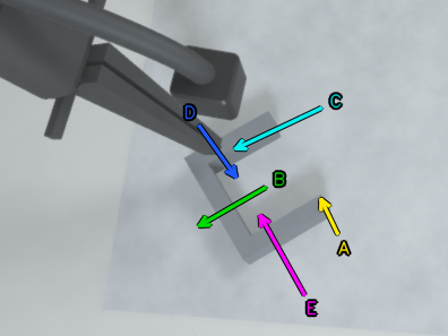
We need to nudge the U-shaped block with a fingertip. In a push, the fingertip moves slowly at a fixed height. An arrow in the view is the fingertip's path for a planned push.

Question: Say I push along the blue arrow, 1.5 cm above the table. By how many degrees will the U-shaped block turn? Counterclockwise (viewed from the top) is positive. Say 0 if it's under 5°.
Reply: 0
